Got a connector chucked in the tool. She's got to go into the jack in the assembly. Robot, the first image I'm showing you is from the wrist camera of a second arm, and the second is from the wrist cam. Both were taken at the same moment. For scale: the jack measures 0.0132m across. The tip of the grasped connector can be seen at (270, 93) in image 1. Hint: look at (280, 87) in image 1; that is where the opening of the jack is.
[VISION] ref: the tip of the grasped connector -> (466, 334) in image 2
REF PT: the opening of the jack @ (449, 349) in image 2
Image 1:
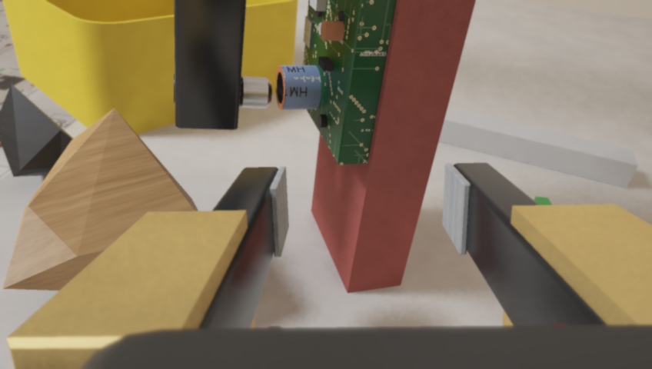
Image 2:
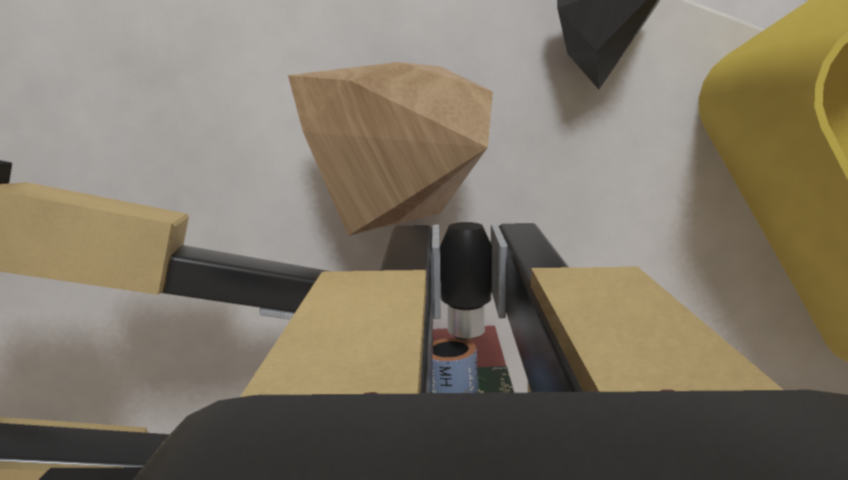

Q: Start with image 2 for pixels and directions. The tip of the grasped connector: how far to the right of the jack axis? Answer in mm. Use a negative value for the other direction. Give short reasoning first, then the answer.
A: Tip at (466, 334), jack at (449, 349)
Gap along the axis ≈ 2.8 mm
Pushed straight in, it lands at (466, 341)
Its miss has a component of 17.3 px right
Scale that way ≈ 2.87 px/mm
Offset = 17.3 / 2.87 = 6.0 mm
So: 6.0
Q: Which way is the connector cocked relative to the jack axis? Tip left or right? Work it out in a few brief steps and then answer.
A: Tip at (466, 334)
30 mm back along its center line: (465, 253)
If it were straight, that would be at (461, 252)
The difference has a component of 4.6 px right
At about 2.97 px/mm, that's 4.6 / 2.97 = 1.5 mm
Its back end leans asin(1.5 / 30) = 3° that way, so its tip points left
So: Left
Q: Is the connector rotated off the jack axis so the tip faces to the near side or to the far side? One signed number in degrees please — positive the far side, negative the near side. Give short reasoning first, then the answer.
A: Tip at (466, 334)
30 mm back along its center line: (465, 253)
If it were straight, that would be at (461, 252)
The difference has a component of 1.2 px to the near side
At about 0.74 px/mm, that's 1.2 / 0.74 = 1.6 mm
Its back end leans asin(1.6 / 30) = 3° that way, so its tip points to the far side
So: 3
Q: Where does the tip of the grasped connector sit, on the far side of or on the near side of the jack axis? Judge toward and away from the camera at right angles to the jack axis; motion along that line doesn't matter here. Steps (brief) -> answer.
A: Image 2: tip at (466, 334), jack at (449, 349)
Image 1: tip at (270, 93), jack at (280, 87)
Let g be the gap along the axis, d the offset away from image 2's camera, and s the offset to the right in image 2
s ≈ 6.0 mm
In image 2 it looks 4.6 mm out along the axis: 0.91 g + 0.42 d - 0.01 s = 4.6
In image 1 it looks 2.3 mm across the axis (down is positive): 0.92 d - 0.4 s = 2.3
Solving: g = 2.8 mm, d = 5.1 mm
So: Far side
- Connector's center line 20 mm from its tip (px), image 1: (222, 91)
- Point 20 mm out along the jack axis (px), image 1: (231, 88)
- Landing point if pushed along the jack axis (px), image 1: (276, 93)
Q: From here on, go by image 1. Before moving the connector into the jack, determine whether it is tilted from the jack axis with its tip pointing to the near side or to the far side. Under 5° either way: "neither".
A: neither
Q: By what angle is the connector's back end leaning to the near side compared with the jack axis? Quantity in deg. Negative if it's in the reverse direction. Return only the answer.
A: -1
